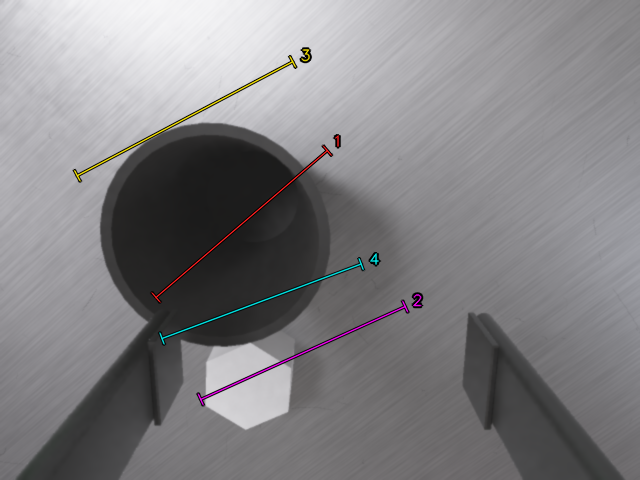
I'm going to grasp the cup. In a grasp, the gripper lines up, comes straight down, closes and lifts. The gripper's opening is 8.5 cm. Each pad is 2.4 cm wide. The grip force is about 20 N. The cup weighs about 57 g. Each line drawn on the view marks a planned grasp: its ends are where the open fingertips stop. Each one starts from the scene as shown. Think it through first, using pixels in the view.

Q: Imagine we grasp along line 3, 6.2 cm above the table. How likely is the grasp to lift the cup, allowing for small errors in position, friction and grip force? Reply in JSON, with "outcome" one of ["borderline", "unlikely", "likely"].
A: Open fingertips: (77, 175) and (292, 61)
Way in: clear.
The fingers overlap it by 2.6 cm from their tips.
They meet a corner or a slope.
That's too steep for friction to hold.
Answer: {"outcome": "unlikely"}

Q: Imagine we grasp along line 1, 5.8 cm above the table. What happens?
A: Open fingertips: (156, 297) and (327, 150)
Way in: clear.
The fingers overlap it by 3.0 cm from their tips.
Width at the pads: 6.8 cm
Once gripped, the pads press on it about 5° from head-on.
Weight: about 57 g
Center of mass: (239, 212), 0.3 cm horizontally from the middle of where it's gripped
The pads can hold that.
Answer: It's held firmly, and lifts cleanly.
